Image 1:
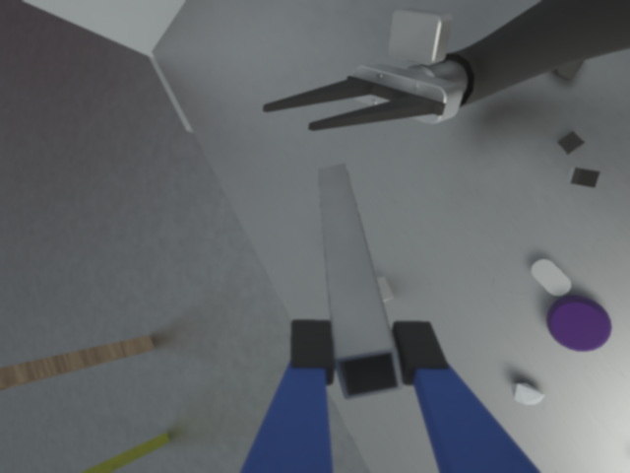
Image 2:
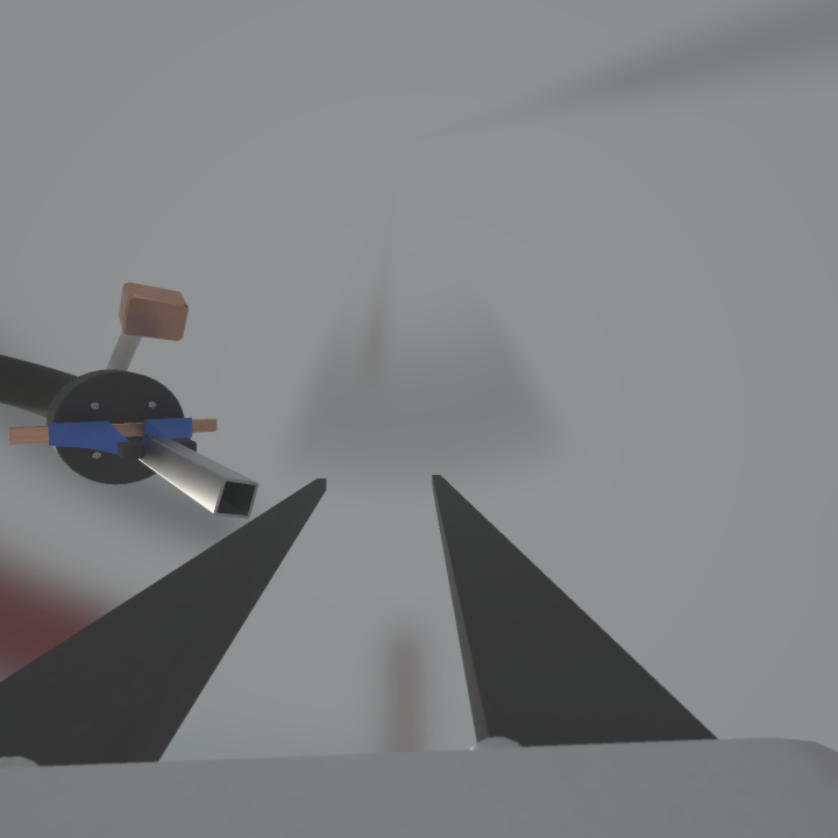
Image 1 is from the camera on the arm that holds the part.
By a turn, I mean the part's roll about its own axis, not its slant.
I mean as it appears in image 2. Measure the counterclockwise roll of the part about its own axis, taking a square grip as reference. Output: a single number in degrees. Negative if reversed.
-16
